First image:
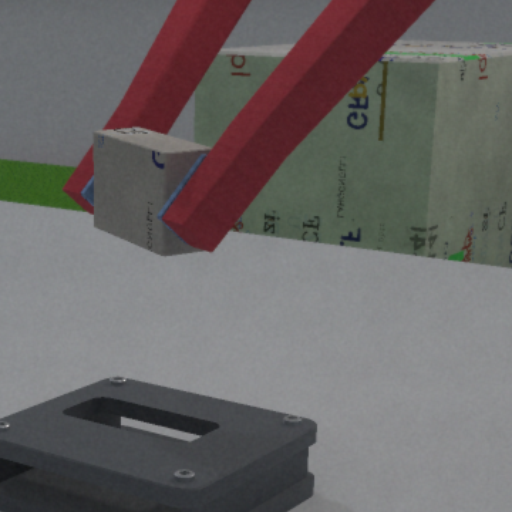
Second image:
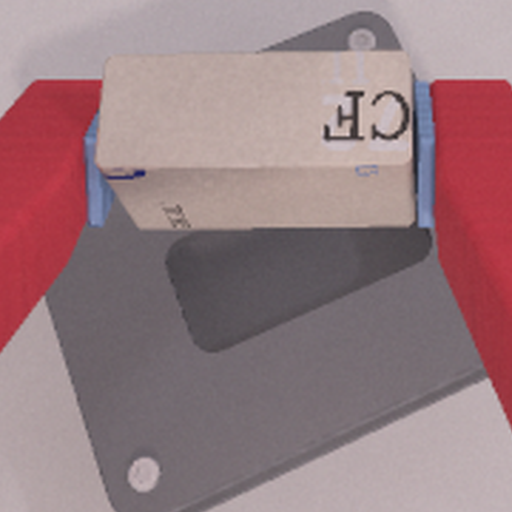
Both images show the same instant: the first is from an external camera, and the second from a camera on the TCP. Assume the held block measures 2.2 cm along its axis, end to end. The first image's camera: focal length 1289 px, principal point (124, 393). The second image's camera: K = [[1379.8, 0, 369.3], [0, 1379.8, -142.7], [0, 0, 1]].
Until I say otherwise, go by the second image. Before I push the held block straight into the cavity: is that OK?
Not yet. Swing the held block's back end 3° right, pivoting on its leading end. Turn it 24° counterclockwise, as seen from its back end. Move the held block 2 mm up in the image. Then push it straight in.
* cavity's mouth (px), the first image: (139, 418)
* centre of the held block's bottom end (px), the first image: (149, 238)
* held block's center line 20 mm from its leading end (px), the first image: (151, 148)
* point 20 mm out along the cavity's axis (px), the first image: (140, 336)
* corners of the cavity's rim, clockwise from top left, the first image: (56, 412), (100, 395), (225, 424), (184, 444)
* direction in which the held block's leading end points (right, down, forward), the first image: [-0.01, 0.94, 0.35]
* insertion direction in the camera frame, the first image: [0.00, 0.95, 0.30]
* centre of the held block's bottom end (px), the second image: (276, 175)
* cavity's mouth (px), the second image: (299, 250)
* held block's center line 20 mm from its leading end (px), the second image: (256, 114)
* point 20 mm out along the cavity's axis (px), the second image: (292, 212)
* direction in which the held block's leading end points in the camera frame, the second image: [0.04, 0.51, 0.86]
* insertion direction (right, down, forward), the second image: [0.00, 0.49, 0.87]
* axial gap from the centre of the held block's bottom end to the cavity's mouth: 43 mm
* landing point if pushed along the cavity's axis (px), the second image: (294, 263)
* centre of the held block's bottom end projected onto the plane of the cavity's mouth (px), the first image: (148, 418)
